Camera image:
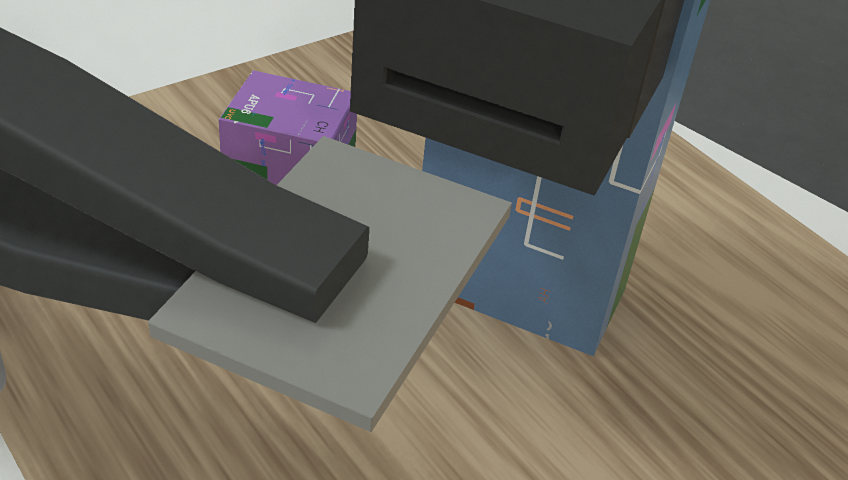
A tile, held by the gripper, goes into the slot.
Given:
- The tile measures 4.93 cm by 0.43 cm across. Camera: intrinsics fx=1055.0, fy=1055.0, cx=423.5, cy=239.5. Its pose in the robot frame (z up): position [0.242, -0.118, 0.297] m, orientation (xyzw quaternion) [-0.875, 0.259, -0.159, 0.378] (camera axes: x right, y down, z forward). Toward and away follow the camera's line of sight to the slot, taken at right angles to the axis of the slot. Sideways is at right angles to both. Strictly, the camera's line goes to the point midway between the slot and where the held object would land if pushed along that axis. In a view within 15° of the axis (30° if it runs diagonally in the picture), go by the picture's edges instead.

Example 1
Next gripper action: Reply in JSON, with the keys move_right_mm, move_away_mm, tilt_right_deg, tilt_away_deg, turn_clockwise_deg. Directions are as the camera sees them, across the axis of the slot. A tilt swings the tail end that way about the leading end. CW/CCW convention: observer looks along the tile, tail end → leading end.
{"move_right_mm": 0.1, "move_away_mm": -0.1, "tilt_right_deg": 0, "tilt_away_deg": 0, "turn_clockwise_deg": 0}
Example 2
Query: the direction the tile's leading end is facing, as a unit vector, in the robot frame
[0.87, 0.50, 0.01]
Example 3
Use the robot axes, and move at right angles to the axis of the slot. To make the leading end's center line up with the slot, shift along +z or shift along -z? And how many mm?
0.0 mm
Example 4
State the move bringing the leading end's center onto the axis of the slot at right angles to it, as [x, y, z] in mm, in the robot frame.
[0.1, -0.1, 0.0]
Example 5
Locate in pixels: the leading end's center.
(414, 175)
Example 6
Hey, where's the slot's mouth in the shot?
(470, 105)
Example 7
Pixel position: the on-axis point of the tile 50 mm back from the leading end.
(310, 307)
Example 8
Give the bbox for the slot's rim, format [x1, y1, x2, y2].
[384, 69, 561, 142]
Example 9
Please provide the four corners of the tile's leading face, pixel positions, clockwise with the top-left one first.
(323, 135), (512, 202), (509, 216), (323, 149)
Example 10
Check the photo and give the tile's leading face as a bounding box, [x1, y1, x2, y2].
[323, 135, 512, 216]
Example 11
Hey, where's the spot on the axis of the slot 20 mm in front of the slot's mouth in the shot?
(439, 145)
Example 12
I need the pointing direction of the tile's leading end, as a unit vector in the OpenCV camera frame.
[0.42, -0.58, 0.69]
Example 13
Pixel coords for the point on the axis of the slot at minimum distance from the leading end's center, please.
(415, 175)
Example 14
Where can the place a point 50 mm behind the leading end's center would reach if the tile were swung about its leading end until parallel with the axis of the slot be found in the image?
(310, 306)
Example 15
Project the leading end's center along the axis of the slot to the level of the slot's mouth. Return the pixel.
(470, 105)
